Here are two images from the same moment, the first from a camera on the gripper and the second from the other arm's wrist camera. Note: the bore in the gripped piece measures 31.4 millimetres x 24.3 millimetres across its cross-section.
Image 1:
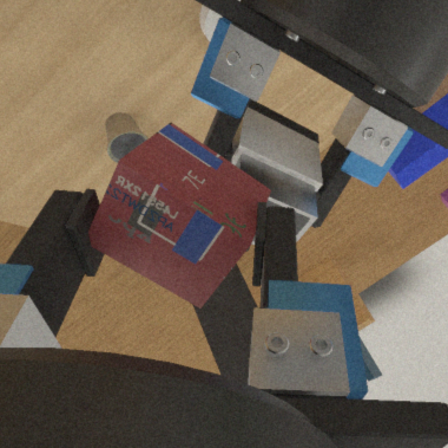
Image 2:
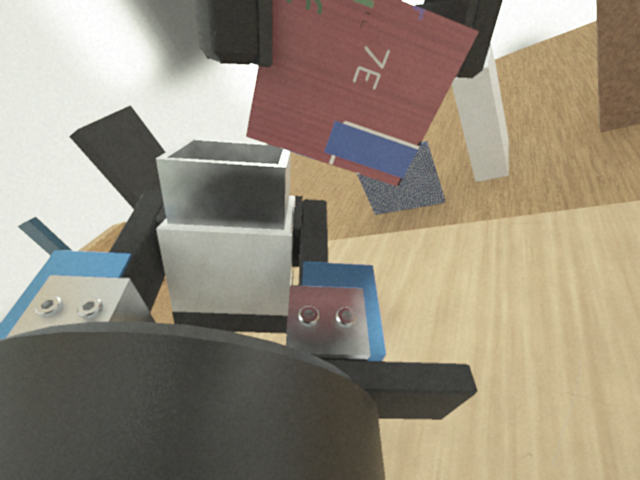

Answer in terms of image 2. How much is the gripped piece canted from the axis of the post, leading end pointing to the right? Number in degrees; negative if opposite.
-12

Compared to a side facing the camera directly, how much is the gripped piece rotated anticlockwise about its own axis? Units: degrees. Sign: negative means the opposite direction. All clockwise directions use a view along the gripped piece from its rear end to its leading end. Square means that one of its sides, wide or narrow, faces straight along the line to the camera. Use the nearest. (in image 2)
3

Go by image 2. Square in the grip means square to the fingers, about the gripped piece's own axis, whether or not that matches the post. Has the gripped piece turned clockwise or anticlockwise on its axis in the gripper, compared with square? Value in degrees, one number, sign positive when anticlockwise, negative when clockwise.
-28

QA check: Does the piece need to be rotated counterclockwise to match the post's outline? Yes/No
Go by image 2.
Yes

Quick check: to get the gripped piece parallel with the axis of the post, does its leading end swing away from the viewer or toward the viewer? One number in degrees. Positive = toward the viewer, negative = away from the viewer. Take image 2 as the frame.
10

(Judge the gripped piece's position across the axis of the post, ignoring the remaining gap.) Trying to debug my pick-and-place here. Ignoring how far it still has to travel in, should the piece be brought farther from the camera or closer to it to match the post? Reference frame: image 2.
Farther

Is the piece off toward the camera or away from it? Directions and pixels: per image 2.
toward
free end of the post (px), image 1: (263, 223)
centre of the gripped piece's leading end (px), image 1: (202, 190)
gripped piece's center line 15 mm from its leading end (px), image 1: (185, 213)
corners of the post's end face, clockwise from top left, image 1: (237, 183), (317, 217), (284, 256), (211, 228)
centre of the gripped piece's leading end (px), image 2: (327, 141)
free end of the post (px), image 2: (232, 151)
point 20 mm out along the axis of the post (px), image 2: (227, 68)
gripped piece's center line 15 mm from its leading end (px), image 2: (348, 77)
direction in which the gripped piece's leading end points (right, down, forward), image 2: [-0.30, 0.76, 0.58]
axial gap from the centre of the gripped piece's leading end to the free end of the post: 6.0 mm
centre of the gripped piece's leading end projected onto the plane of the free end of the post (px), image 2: (325, 165)
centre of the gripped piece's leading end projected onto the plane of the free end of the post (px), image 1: (205, 178)
